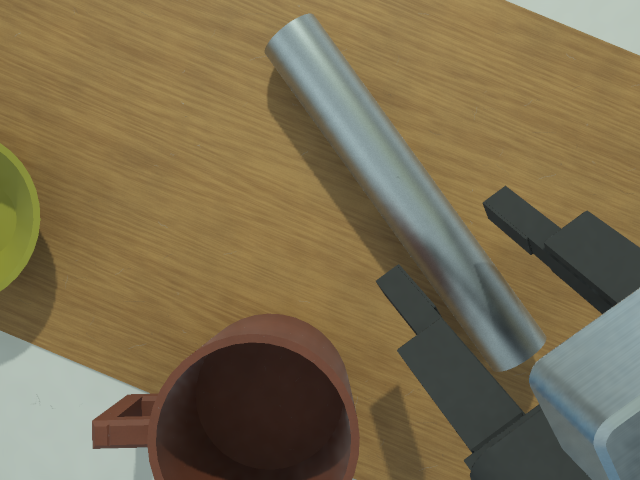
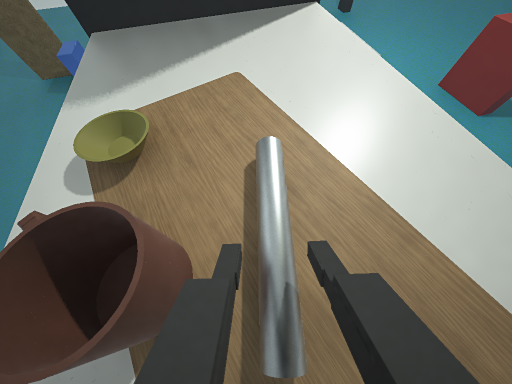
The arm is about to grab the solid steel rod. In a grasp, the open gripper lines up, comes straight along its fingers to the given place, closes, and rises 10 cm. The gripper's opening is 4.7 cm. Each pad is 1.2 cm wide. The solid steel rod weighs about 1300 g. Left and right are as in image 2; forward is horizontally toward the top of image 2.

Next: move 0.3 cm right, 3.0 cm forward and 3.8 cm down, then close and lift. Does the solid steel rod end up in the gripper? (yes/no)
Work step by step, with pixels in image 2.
Open fingertips: [249, 227] and [297, 226]
Their height above the table: 1.1 cm
Way in: clear.
The fingers overlap it by 3.6 cm from their tips.
Width at the pads: 3.1 cm
Once gripped, the pads press on it head-on.
Weight: about 1300 g
Center of mass: [274, 226]
The pads can hold that.
Answer: yes
